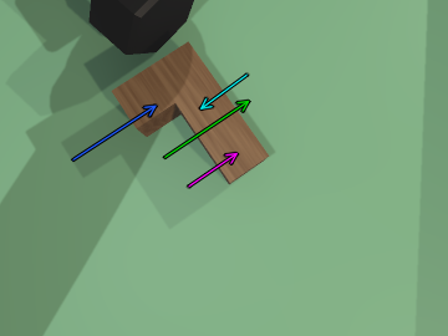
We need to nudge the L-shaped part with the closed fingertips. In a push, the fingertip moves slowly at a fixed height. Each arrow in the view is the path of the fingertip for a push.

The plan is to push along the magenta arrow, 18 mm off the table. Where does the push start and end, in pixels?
From (188, 186) to (236, 153)

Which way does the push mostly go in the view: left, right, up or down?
right

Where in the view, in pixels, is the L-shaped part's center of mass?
(194, 112)

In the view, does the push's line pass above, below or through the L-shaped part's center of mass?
Below it

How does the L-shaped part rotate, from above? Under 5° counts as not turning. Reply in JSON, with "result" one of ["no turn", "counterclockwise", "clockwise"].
{"result": "counterclockwise"}
